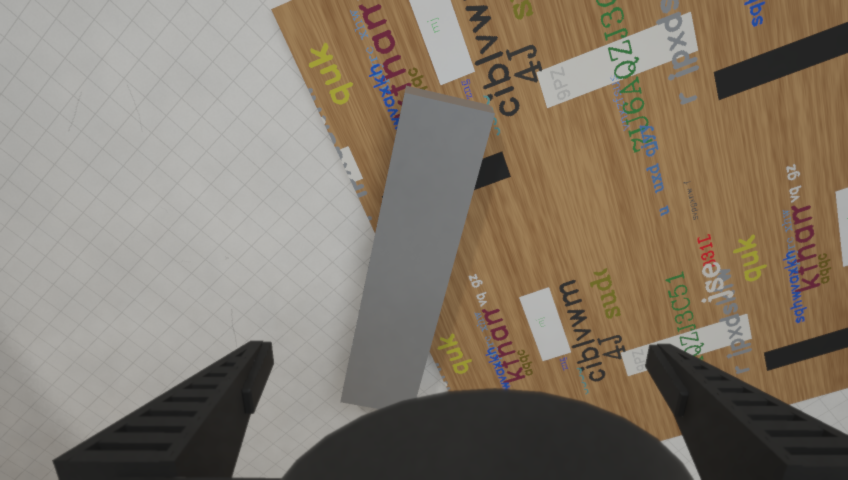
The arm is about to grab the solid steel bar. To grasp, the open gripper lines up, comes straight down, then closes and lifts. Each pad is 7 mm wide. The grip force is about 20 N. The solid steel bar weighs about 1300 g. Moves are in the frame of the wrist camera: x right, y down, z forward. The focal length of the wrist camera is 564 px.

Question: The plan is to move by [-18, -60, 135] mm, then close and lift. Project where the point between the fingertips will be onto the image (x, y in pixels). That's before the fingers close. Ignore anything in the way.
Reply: [407, 178]

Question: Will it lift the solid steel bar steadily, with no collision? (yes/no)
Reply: no

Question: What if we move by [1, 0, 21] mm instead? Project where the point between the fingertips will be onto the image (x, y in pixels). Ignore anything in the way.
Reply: [457, 339]

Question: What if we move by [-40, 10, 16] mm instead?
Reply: [316, 377]
